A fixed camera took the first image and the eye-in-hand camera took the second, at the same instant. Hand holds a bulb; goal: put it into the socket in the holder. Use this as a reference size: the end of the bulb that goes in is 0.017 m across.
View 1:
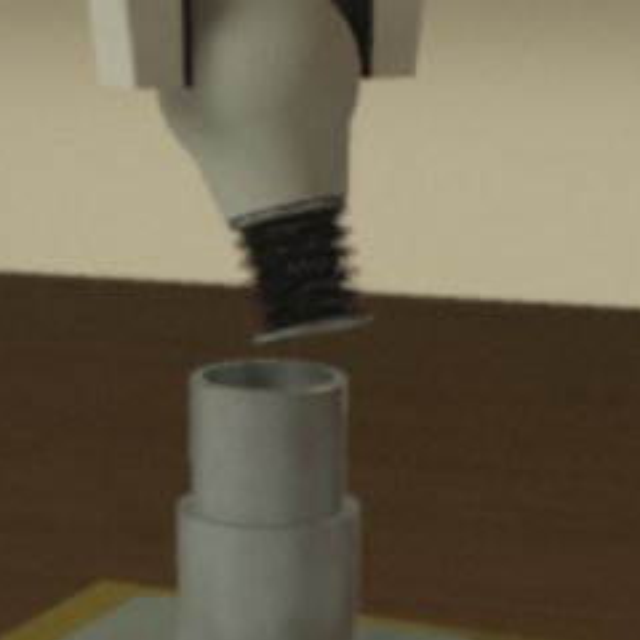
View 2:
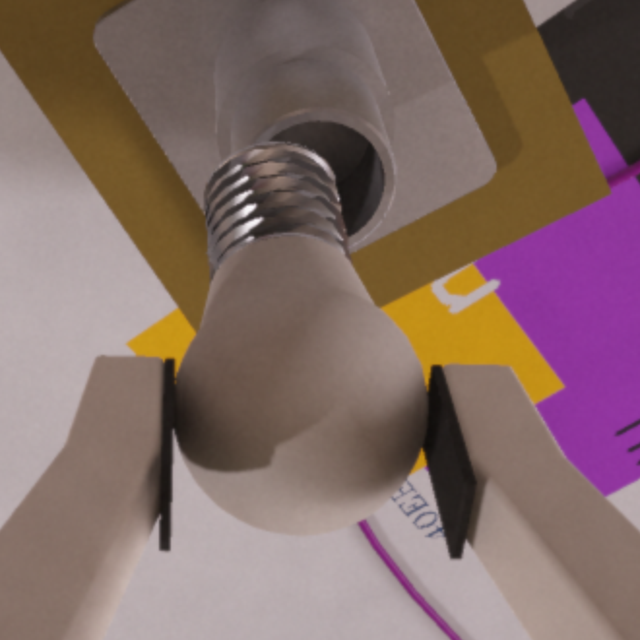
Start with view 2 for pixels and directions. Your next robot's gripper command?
Tilt the bulb's rear end 18° to the near side, pivoting on its leading end. Shift the bulb 6 mm right and 3 mm to the far side. Then push it straight in.
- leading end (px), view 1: (314, 334)
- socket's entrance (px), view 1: (268, 375)
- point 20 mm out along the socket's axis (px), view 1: (268, 225)
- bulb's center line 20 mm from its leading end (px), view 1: (281, 187)
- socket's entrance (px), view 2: (315, 185)
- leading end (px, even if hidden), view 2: (269, 190)
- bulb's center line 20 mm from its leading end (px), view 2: (285, 307)
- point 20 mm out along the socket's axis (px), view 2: (329, 258)
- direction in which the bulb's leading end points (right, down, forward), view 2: [-0.03, -0.78, 0.62]
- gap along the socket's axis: 5 mm
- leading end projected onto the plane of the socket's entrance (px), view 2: (267, 173)
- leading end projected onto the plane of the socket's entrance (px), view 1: (313, 372)
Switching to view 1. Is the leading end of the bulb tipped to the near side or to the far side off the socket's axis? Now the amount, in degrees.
12° to the near side
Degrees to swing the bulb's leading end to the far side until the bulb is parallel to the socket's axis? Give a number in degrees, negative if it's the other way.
12
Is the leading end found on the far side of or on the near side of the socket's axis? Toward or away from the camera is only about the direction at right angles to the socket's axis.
far side
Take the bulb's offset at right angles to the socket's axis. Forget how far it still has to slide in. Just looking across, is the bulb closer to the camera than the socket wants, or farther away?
farther away
